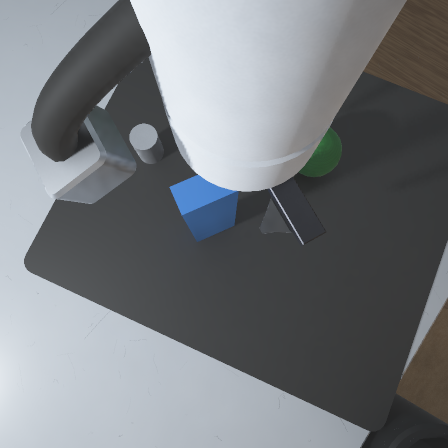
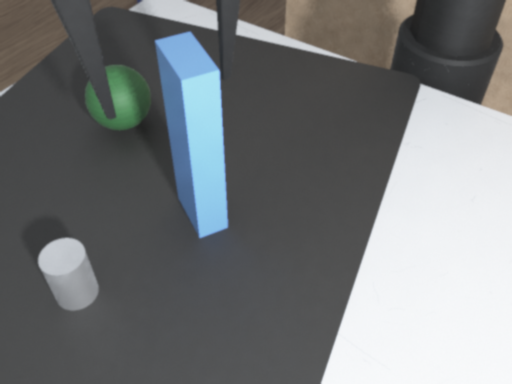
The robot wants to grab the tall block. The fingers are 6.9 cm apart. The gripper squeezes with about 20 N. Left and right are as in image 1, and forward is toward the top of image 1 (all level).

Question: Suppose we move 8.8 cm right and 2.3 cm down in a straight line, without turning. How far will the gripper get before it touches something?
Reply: All the way
